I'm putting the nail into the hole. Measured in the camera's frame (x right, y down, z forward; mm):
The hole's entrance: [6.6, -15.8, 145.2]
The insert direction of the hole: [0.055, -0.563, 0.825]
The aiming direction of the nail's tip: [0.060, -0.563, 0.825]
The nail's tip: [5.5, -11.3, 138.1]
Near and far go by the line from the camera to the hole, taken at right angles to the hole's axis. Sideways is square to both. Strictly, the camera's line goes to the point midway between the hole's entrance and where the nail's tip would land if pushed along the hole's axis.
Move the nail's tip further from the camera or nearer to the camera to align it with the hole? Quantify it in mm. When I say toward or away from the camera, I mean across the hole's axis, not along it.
0 mm
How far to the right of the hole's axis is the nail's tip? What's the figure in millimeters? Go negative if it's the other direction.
-1
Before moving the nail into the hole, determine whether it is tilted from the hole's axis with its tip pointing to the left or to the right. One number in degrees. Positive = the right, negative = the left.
0
